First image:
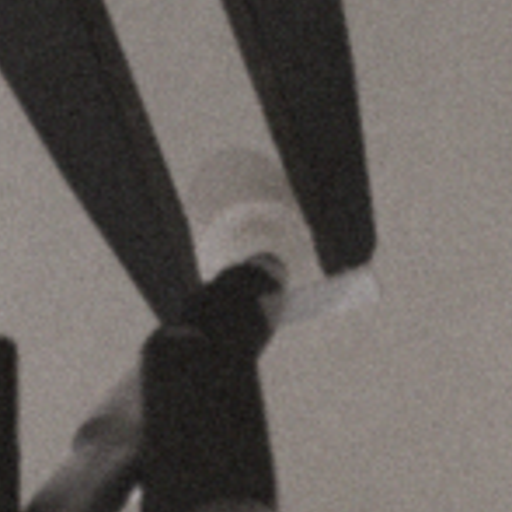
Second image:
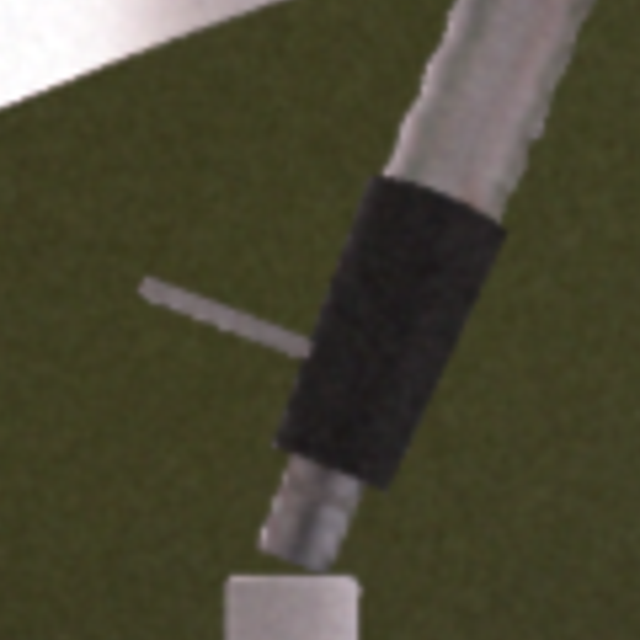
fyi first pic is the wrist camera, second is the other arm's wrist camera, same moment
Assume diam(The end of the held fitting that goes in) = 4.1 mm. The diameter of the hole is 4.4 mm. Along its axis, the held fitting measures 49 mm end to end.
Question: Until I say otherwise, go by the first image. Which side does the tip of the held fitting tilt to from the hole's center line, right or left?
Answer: right
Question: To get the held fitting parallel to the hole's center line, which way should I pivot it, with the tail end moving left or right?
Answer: right
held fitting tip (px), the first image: (264, 280)
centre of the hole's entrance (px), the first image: (262, 277)
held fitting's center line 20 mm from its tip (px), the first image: (190, 368)
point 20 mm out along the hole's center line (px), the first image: (287, 355)
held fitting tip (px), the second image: (292, 560)
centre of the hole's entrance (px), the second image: (292, 576)
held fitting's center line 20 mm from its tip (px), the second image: (435, 212)
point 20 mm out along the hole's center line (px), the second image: (301, 206)
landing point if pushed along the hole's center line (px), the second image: (292, 576)
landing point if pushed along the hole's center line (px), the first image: (263, 277)
